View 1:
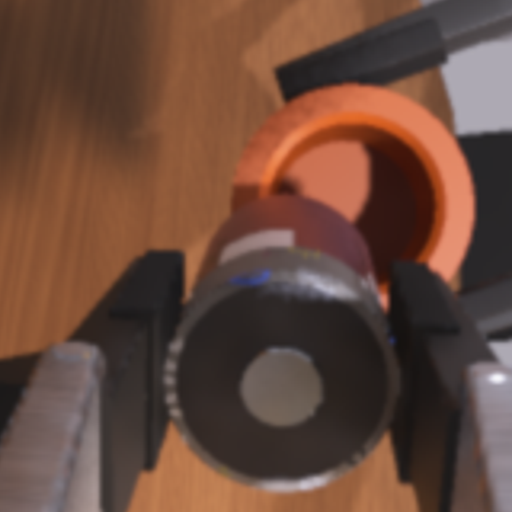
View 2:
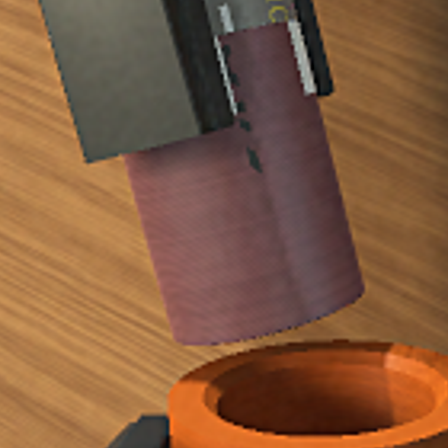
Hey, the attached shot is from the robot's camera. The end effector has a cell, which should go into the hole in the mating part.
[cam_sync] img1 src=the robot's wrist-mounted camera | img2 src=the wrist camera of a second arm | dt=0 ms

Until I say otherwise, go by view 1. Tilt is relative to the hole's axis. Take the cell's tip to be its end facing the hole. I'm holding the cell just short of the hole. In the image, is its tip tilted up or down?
Up

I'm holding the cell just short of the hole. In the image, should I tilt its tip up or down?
Down

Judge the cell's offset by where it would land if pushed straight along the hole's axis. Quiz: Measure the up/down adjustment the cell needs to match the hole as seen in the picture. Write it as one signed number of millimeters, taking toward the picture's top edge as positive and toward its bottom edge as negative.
+14.1 mm

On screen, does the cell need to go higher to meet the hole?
Yes

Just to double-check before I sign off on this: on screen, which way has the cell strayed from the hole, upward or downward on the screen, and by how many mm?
Downward, 14.1 mm

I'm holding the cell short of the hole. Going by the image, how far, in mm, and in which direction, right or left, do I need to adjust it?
13.0 mm, right

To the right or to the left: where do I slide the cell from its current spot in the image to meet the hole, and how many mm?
To the right, 13.0 mm
